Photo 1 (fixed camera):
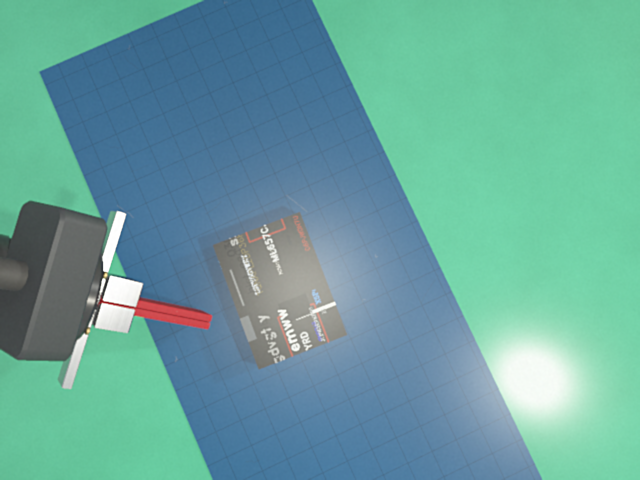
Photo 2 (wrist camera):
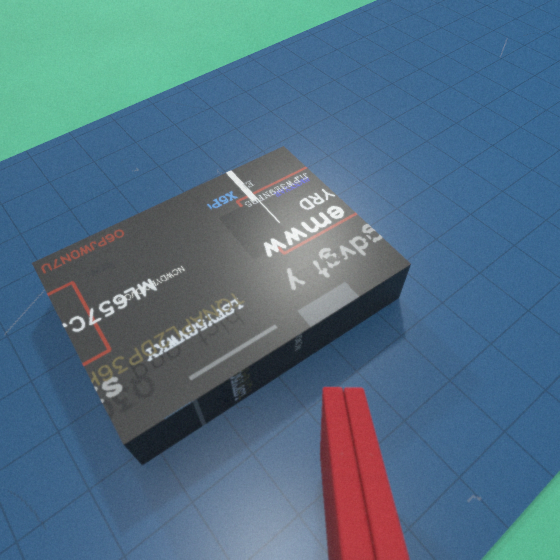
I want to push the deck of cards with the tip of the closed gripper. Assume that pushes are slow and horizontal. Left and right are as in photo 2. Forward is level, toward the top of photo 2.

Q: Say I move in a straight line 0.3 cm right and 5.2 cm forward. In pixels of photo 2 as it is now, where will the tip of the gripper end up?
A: [337, 260]

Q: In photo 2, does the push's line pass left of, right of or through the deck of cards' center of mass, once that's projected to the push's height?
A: Right of it

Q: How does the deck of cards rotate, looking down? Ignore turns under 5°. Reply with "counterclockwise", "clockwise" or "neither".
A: counterclockwise

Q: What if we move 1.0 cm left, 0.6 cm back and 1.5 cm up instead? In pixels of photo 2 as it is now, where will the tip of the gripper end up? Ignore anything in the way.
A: [304, 422]

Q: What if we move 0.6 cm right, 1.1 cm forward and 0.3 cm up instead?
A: [361, 374]

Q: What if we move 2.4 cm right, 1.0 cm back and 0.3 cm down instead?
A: [439, 463]

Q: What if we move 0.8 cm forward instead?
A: [338, 391]

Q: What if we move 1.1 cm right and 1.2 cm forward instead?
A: [377, 375]

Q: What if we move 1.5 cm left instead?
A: [282, 420]
